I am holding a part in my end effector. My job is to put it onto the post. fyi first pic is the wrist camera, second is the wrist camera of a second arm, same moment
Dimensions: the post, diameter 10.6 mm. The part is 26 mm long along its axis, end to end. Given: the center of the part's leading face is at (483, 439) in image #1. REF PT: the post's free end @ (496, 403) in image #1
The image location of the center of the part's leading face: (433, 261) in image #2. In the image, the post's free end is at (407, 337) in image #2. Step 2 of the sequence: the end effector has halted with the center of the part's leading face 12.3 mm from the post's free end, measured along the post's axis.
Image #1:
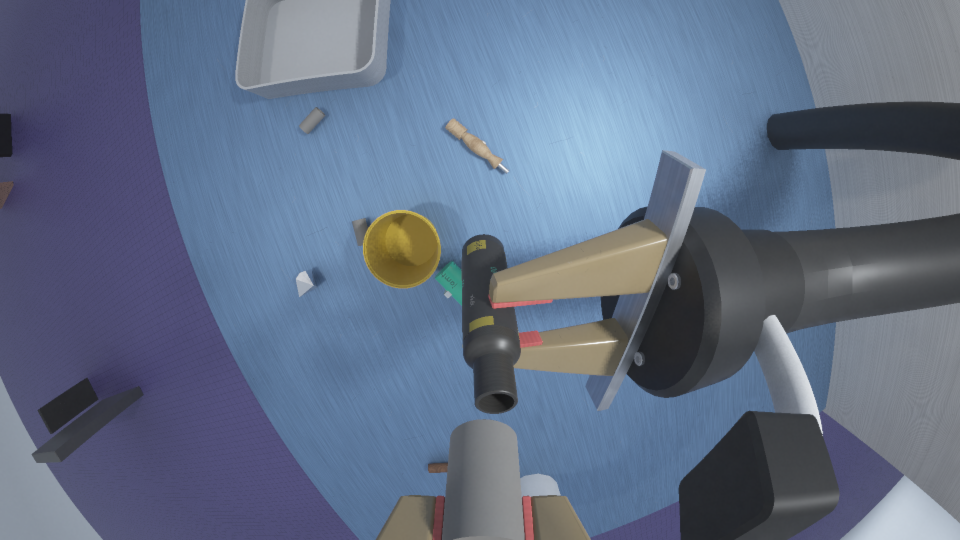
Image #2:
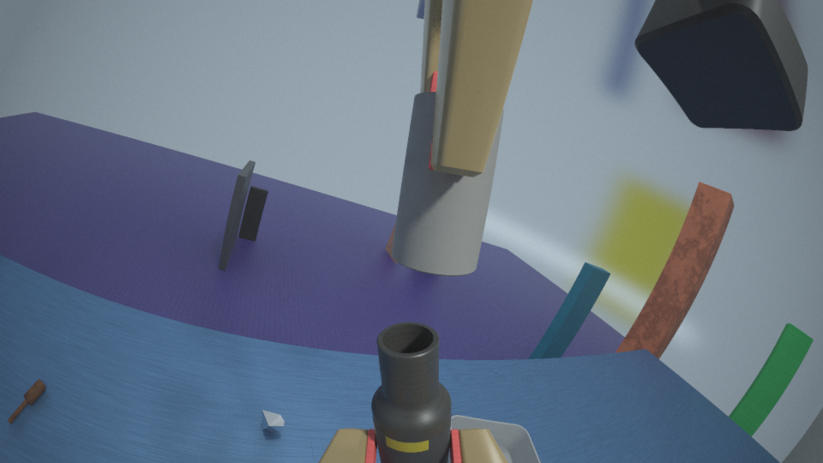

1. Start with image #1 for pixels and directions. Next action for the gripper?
Tilt the part's back end 2° to the right and 11° further from the camera, pivoting on its leading end. Move the part 3.5 mm to the right and 5.1 mm further from the camera. Then push it straight on.
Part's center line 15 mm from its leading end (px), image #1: (483, 500)
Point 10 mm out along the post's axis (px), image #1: (499, 439)
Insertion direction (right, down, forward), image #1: [-0.04, -0.60, 0.80]
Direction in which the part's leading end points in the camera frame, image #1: [0.01, -0.44, 0.90]
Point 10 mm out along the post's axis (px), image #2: (405, 285)
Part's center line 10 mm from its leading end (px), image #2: (444, 200)
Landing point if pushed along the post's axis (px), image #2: (434, 324)
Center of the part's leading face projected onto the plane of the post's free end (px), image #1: (480, 392)
